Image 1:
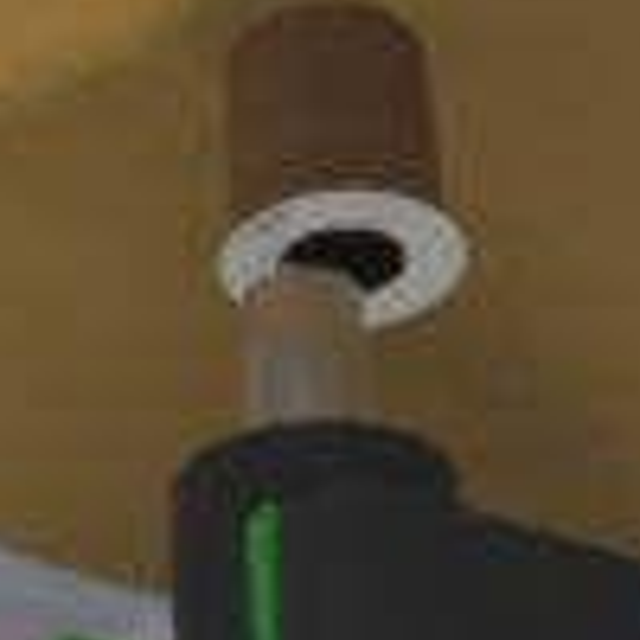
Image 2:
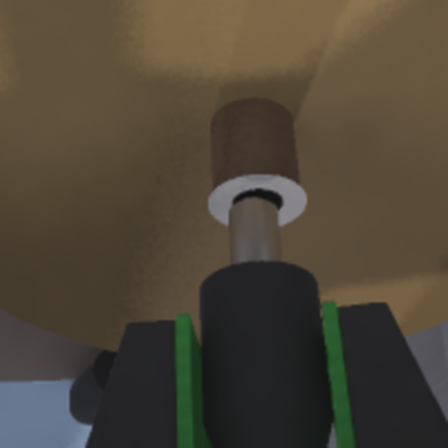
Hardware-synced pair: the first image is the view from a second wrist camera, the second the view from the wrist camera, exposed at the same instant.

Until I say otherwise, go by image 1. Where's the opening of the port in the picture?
(343, 262)
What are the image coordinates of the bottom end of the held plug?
(301, 288)
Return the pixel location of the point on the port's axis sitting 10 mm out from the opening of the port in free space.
(358, 443)
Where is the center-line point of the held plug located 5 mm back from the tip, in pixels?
(307, 378)
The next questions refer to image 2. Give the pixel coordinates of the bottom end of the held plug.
(252, 207)
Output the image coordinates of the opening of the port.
(257, 203)
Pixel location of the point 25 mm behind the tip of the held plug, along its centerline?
(268, 410)
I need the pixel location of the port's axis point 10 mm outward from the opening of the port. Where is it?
(262, 276)
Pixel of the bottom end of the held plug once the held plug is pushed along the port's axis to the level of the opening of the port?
(251, 192)
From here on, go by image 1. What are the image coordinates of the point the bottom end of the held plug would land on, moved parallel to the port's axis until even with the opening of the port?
(298, 252)
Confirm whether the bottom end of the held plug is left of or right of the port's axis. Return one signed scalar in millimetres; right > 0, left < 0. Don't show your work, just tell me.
-2.0
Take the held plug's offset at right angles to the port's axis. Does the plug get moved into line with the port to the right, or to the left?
right
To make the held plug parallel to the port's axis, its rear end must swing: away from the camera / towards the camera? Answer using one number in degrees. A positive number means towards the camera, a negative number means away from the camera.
-0.4
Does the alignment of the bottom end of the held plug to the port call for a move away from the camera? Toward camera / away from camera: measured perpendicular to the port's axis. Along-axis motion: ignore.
yes
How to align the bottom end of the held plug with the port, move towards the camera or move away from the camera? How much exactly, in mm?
away, 1.1 mm
